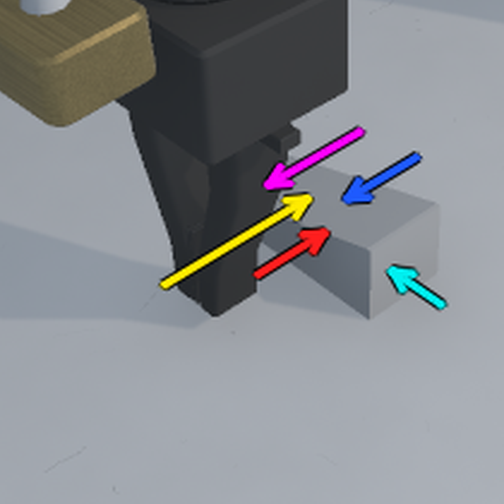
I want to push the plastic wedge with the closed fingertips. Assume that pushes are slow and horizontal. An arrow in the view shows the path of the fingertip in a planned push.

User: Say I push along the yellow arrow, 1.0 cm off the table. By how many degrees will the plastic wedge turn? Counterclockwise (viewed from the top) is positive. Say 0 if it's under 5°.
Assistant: -32
